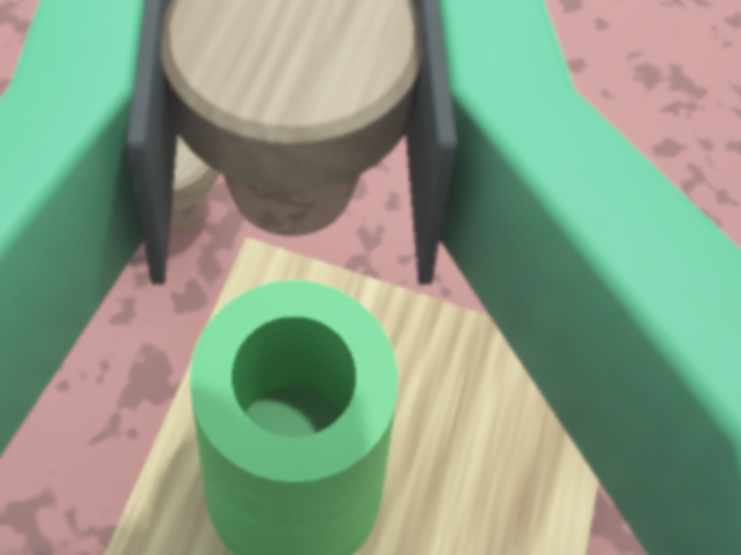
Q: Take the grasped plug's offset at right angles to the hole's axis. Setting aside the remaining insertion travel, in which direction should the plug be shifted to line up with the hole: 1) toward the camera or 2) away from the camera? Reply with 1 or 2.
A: 2
